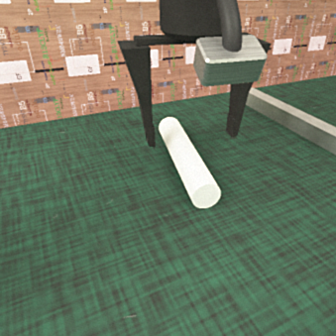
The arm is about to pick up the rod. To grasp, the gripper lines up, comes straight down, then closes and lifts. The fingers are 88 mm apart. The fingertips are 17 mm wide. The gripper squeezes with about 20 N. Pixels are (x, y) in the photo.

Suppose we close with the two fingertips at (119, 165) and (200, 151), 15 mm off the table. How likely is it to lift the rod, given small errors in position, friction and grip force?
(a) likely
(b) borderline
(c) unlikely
b
